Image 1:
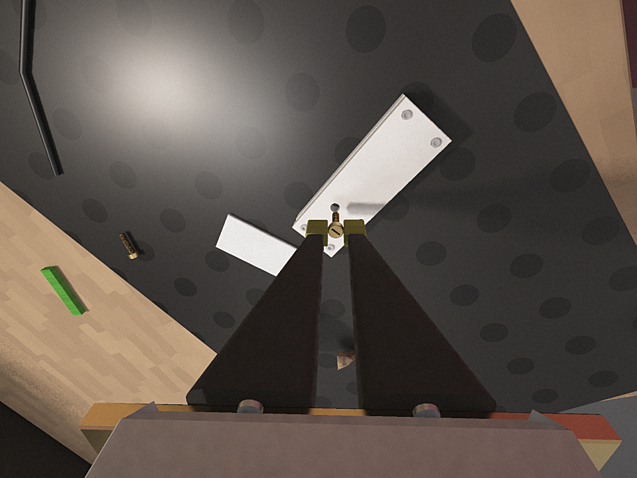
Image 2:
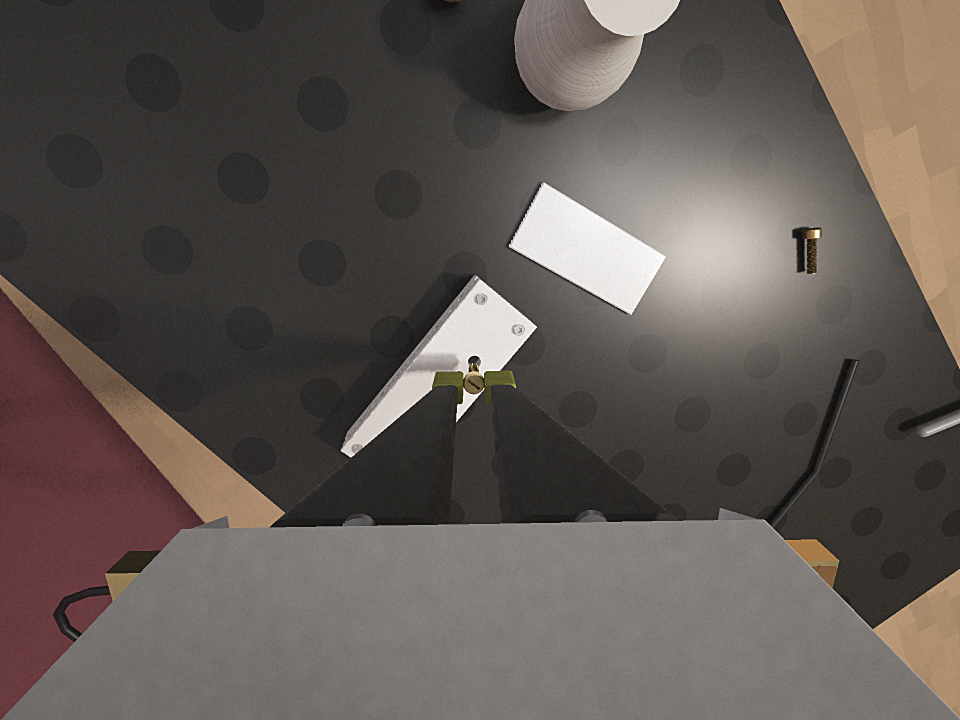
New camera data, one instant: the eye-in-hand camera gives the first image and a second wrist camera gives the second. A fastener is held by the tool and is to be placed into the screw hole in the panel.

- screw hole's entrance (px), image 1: (335, 207)
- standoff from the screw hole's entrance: 9 mm
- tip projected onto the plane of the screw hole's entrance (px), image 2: (471, 361)
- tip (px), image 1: (335, 214)
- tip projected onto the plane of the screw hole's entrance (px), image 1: (337, 208)
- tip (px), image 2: (473, 368)
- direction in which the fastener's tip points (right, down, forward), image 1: [0.04, -0.49, 0.87]
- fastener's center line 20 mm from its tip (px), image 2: (473, 384)
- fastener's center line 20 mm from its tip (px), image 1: (335, 231)
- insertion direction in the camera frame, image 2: [-0.11, -0.27, 0.96]
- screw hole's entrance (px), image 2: (474, 362)
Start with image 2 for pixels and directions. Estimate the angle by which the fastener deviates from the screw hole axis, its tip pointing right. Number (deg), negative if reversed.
5
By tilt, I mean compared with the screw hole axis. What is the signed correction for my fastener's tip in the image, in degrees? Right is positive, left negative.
-5°
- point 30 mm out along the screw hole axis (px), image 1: (329, 232)
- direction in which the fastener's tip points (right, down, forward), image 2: [-0.02, -0.28, 0.96]
